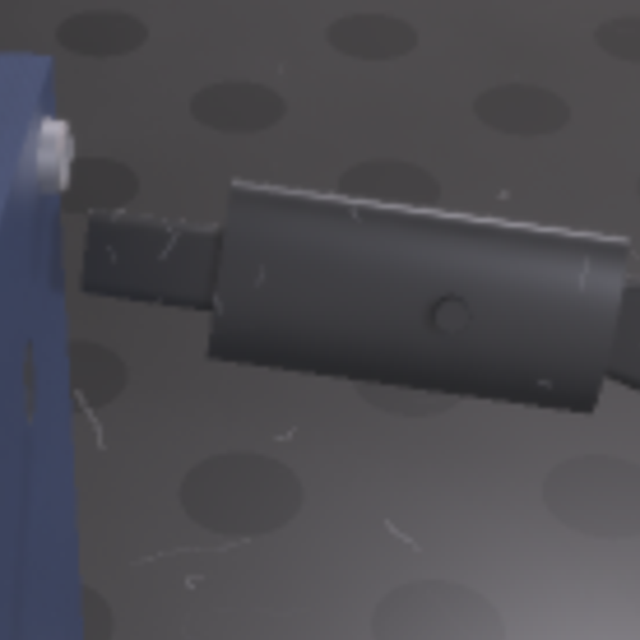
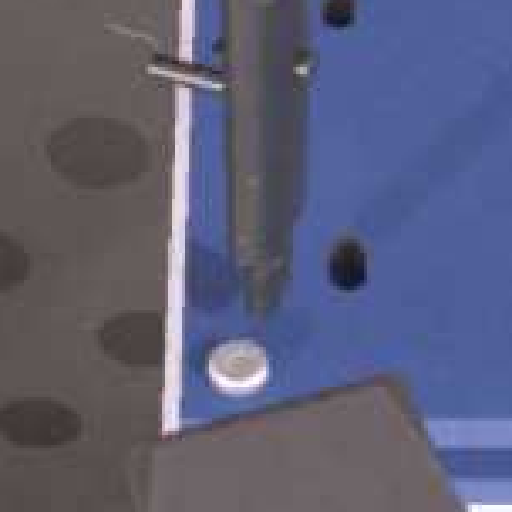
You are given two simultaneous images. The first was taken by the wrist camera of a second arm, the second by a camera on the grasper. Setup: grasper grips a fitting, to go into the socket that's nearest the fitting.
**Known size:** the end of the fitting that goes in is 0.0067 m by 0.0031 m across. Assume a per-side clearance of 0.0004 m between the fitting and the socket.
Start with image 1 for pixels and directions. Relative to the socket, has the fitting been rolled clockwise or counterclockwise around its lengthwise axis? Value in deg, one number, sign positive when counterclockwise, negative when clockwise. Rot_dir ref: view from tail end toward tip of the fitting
-22
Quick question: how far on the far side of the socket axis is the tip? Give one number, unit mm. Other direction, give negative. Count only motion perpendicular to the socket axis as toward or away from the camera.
+1.8
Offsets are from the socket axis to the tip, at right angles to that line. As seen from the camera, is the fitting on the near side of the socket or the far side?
far
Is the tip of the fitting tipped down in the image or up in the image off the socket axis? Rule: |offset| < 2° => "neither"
up
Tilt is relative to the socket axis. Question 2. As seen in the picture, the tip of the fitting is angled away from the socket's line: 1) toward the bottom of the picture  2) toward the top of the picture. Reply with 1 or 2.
2
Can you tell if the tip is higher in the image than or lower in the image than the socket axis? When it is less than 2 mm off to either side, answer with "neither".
higher
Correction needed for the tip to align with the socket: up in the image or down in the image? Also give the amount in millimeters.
10.4 mm down
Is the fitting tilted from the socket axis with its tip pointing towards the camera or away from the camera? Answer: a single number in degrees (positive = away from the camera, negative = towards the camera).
-4
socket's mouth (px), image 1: (29, 382)
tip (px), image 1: (86, 250)
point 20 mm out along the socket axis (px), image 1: (290, 401)
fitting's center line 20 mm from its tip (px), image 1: (343, 288)
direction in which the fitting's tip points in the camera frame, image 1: [-0.99, -0.14, -0.01]
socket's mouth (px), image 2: (347, 261)
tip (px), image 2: (268, 295)
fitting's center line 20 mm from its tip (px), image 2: (268, 133)
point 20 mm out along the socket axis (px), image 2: (355, 118)
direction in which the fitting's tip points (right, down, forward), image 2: [0.00, 0.69, 0.72]
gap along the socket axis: 3.4 mm
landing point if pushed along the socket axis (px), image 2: (268, 317)
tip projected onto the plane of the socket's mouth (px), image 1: (42, 247)
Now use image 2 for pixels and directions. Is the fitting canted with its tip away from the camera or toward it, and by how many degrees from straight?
Tip toward the camera, 6°
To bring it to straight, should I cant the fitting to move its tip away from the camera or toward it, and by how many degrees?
Tip away from the camera, 6°
